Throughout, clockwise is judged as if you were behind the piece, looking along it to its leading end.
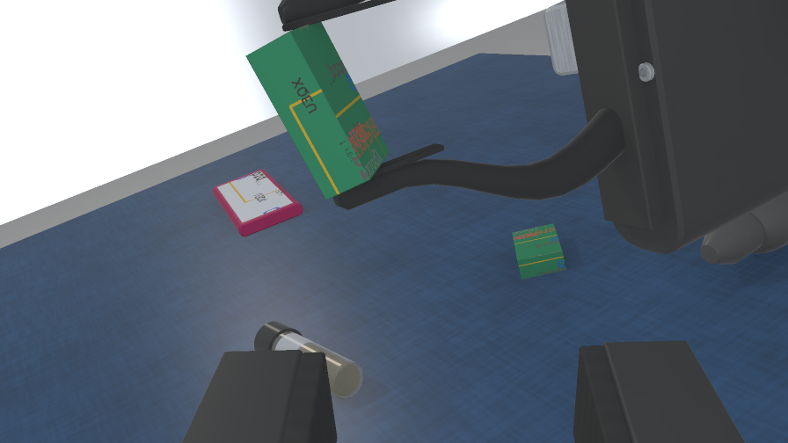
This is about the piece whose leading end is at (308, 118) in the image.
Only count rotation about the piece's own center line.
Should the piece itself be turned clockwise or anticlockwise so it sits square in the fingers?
Anticlockwise
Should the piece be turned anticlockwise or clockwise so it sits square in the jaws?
Anticlockwise
